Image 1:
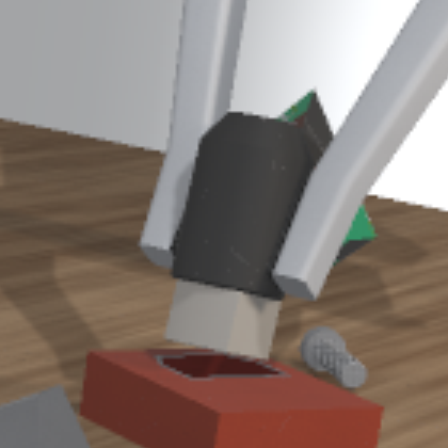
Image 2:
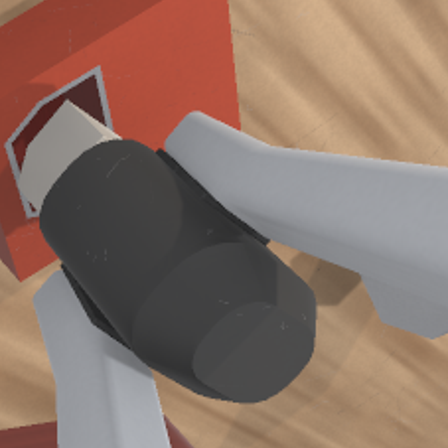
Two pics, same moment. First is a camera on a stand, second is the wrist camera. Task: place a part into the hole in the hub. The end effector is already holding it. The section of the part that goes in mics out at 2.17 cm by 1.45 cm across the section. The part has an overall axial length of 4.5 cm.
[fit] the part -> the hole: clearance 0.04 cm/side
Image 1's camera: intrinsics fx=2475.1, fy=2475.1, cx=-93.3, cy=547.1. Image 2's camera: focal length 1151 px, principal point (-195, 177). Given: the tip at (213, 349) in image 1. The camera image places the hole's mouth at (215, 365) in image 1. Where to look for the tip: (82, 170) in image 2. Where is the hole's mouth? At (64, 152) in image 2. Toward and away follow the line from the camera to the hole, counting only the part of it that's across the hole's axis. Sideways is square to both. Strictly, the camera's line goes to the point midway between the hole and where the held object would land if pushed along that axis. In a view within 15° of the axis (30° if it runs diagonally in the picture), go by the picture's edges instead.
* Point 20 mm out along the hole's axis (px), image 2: (147, 230)
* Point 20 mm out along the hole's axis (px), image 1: (231, 265)

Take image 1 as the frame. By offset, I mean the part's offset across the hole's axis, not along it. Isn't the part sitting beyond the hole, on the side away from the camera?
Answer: No

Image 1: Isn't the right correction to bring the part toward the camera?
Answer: No
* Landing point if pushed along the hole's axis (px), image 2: (69, 158)
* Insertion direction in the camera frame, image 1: [-0.11, 0.95, 0.30]
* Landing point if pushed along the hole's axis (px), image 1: (210, 366)

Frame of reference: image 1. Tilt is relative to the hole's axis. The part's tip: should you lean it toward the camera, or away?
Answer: away

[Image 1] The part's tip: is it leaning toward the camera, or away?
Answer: toward
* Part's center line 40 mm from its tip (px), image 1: (259, 144)

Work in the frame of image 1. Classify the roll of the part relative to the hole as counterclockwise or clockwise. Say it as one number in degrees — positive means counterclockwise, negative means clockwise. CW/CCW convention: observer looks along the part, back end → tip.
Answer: 29

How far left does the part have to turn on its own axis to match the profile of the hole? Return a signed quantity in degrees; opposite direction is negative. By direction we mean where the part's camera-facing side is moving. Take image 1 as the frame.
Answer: 29
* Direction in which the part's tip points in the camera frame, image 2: [-0.24, -0.48, 0.84]

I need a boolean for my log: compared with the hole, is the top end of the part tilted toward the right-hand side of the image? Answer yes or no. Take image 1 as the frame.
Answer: yes

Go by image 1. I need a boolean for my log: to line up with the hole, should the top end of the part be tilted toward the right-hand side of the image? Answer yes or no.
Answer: no
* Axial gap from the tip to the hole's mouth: 3.5 mm
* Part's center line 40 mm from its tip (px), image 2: (231, 330)

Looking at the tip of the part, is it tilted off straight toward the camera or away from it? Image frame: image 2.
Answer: Away

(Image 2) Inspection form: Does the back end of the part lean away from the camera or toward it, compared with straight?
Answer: The back end leans 12° toward the camera.
